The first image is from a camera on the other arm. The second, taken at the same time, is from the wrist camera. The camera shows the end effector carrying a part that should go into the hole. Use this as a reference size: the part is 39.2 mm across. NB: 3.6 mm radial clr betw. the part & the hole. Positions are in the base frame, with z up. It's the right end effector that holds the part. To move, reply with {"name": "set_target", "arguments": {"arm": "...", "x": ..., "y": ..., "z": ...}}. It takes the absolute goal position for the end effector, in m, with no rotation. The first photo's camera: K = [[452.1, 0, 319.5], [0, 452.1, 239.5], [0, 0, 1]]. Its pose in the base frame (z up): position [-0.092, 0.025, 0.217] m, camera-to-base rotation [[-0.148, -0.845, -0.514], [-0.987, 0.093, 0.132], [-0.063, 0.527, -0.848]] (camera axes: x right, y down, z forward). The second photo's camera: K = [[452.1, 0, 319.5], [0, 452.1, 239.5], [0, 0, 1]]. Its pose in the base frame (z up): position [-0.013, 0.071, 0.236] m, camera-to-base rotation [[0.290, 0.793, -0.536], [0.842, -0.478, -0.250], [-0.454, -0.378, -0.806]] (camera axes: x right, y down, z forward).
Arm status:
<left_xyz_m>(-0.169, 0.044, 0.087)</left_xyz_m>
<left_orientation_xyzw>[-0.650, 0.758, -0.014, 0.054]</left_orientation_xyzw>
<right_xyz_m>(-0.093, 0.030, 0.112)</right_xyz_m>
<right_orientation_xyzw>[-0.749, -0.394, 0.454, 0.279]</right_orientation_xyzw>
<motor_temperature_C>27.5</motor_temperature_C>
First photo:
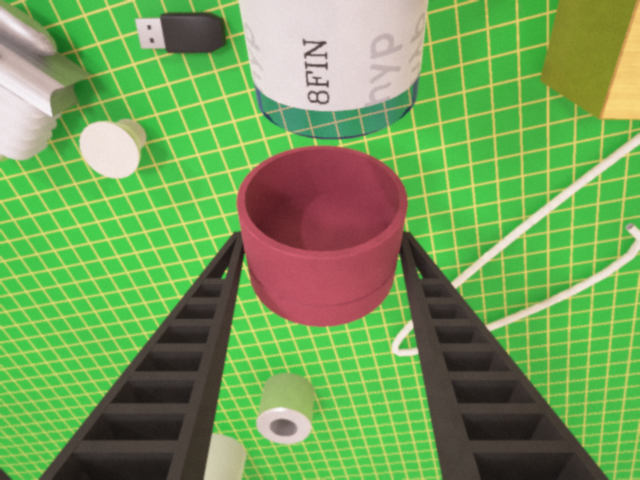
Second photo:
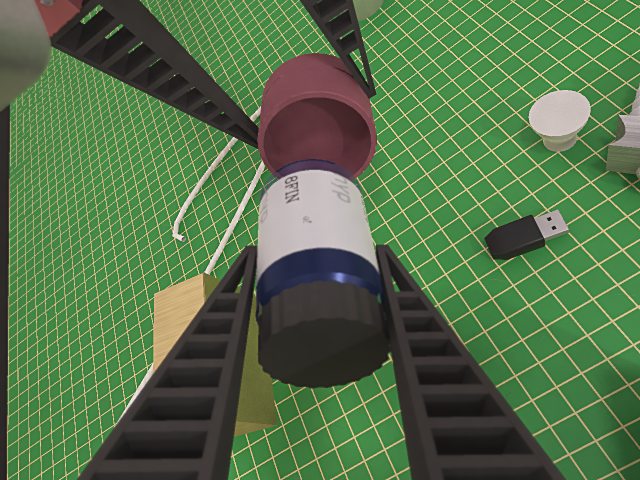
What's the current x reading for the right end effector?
-0.093 m

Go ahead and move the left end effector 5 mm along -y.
{"name": "set_target", "arguments": {"arm": "left", "x": -0.169, "y": 0.039, "z": 0.087}}

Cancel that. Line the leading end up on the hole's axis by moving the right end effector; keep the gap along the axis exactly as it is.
{"name": "set_target", "arguments": {"arm": "right", "x": -0.092, "y": 0.034, "z": 0.112}}
